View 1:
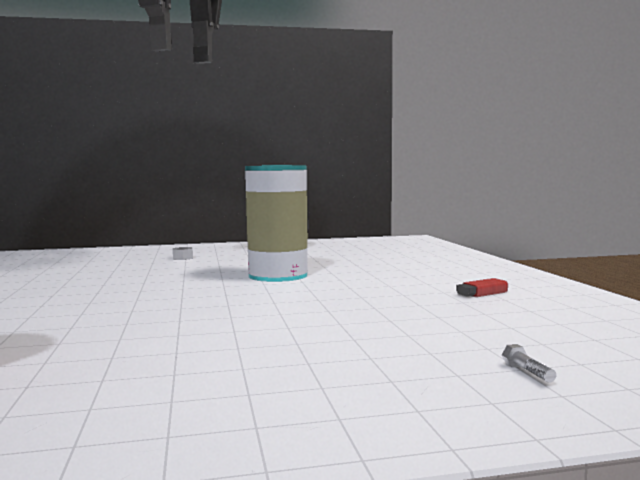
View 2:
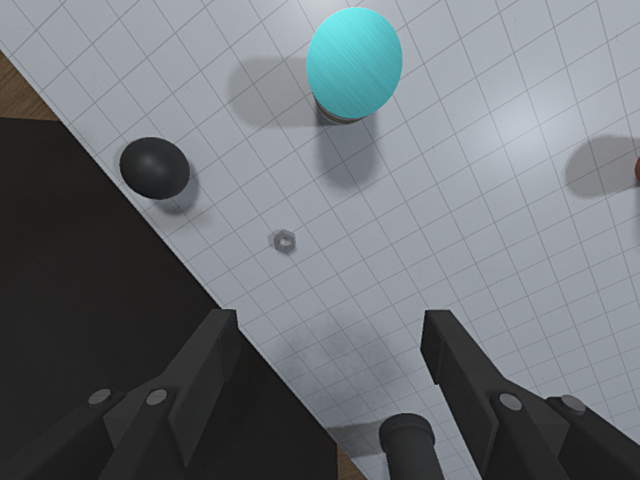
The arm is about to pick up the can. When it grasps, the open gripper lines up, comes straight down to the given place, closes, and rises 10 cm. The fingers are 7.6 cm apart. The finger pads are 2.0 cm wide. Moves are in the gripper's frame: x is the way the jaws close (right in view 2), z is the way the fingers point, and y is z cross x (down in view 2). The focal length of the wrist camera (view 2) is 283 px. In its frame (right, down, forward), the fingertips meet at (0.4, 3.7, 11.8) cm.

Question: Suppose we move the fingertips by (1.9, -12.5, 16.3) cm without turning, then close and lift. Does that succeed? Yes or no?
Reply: Yes

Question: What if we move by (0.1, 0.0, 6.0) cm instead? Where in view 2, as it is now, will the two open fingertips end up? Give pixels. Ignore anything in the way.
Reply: (268, 267) and (392, 267)

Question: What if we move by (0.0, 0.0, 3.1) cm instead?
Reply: (256, 291) and (403, 291)

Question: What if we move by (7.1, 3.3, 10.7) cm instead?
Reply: (370, 279) and (466, 279)

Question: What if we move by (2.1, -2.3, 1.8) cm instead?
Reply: (290, 261) and (462, 261)

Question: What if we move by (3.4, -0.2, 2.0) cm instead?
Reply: (321, 299) and (483, 299)

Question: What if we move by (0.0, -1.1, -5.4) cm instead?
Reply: (163, 438) and (503, 444)

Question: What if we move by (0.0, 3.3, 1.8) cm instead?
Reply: (256, 360) and (404, 362)

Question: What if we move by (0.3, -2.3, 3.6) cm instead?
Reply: (259, 247) and (410, 246)
